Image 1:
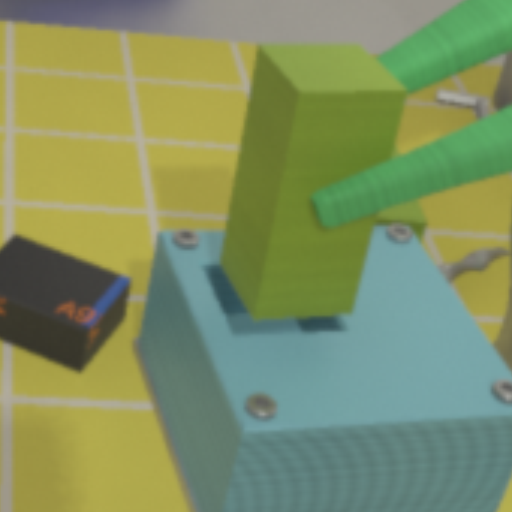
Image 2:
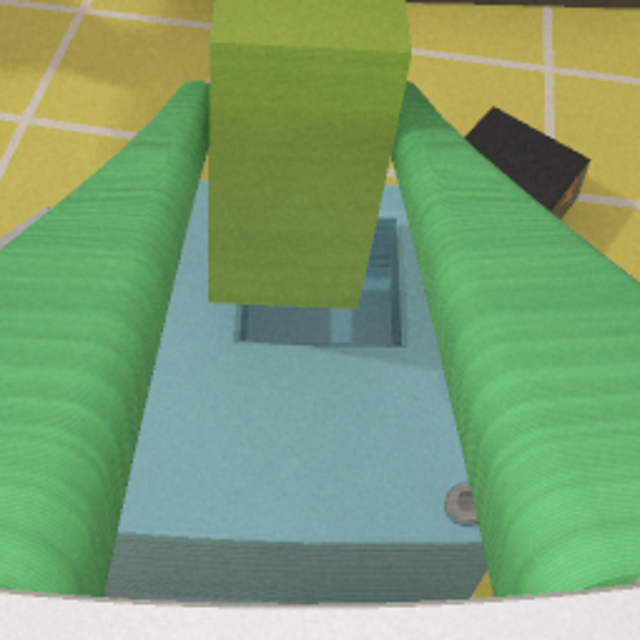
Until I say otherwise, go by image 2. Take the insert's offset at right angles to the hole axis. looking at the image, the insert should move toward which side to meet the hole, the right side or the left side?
the right side

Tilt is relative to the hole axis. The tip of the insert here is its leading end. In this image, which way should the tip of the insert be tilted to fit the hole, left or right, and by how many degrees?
Right, 4 degrees

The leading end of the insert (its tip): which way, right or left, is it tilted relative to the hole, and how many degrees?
Left, 4°
